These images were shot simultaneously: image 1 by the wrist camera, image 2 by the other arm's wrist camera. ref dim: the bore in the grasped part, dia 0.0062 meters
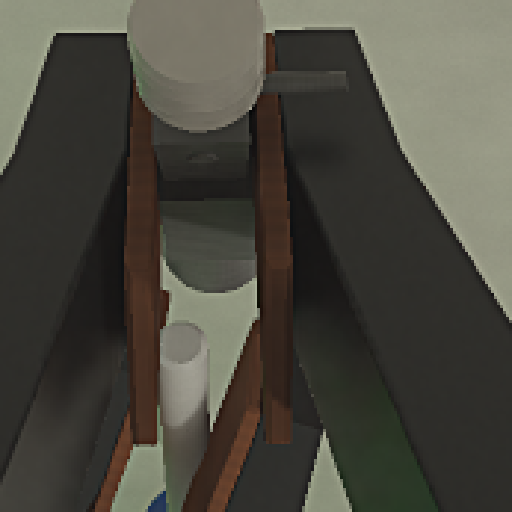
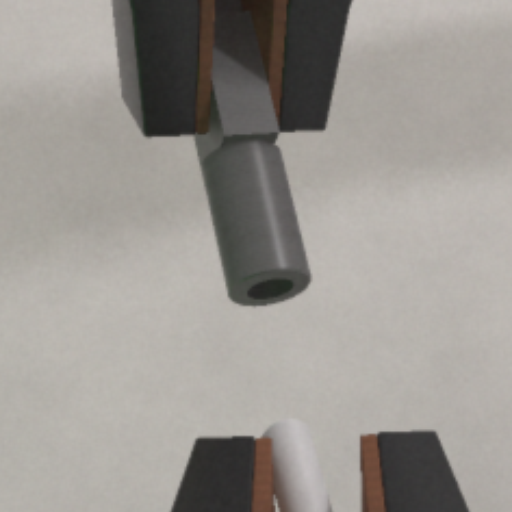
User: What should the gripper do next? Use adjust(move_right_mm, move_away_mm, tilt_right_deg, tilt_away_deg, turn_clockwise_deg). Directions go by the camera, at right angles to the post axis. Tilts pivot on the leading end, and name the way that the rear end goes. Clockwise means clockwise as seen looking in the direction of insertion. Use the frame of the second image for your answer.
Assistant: adjust(-3.0, -2.9, -3, 11, 0)
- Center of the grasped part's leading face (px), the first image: (214, 238)
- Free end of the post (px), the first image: (181, 343)
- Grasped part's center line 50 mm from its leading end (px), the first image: (199, 69)
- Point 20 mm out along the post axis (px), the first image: (177, 263)
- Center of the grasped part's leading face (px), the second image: (270, 289)
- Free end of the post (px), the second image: (283, 429)
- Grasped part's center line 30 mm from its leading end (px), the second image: (226, 95)
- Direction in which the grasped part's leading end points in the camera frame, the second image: [0.22, 0.89, -0.39]
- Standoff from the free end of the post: 21.9 mm
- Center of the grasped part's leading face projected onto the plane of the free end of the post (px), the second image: (311, 433)
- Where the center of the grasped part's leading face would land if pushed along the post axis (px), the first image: (215, 327)
